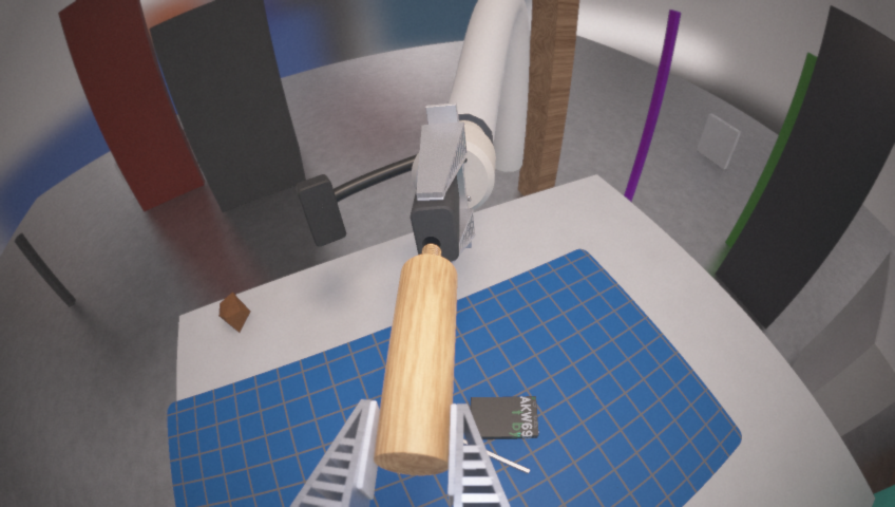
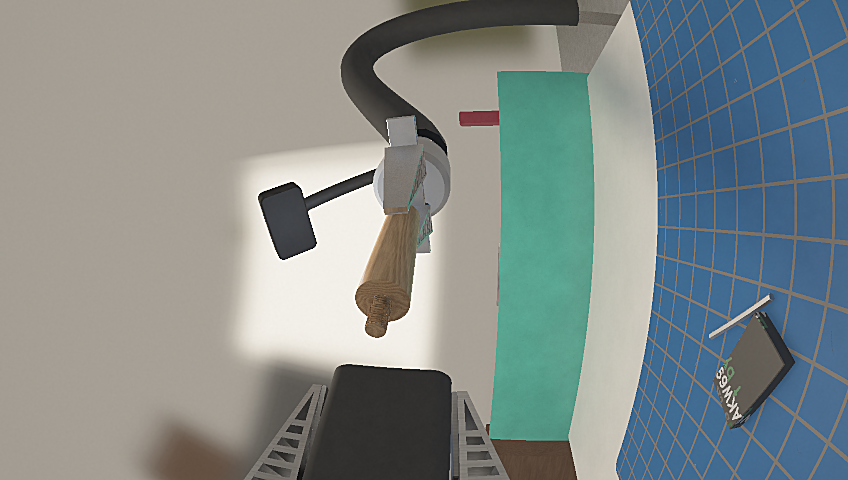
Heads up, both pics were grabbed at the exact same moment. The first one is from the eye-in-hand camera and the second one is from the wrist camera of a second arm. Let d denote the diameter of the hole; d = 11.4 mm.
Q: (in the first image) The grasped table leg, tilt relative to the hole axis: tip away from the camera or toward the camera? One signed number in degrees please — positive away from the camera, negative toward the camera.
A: 0.4

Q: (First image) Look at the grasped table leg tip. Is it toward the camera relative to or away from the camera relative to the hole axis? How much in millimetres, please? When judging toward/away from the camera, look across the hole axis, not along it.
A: 17.7 mm toward

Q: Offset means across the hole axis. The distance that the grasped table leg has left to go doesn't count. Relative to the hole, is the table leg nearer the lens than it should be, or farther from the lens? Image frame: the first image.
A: Nearer

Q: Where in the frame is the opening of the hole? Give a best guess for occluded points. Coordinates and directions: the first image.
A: [431, 244]

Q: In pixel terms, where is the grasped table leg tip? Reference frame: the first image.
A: [431, 251]

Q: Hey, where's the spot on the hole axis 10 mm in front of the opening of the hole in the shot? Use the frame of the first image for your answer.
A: [430, 254]

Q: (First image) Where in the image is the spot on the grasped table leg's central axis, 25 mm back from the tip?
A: [428, 284]

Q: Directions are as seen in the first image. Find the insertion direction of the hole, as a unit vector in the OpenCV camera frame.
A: [0.03, -0.61, 0.79]

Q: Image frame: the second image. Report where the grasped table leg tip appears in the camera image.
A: [375, 330]

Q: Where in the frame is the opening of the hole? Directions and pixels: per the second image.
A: [406, 382]

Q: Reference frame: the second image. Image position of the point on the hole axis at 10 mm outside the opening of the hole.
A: [409, 361]

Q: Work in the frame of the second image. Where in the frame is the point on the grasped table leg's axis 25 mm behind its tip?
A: [384, 294]

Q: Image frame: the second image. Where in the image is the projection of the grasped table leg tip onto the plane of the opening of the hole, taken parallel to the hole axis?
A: [361, 386]

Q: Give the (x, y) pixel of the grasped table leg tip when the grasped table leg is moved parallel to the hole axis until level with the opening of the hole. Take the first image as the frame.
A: [435, 220]
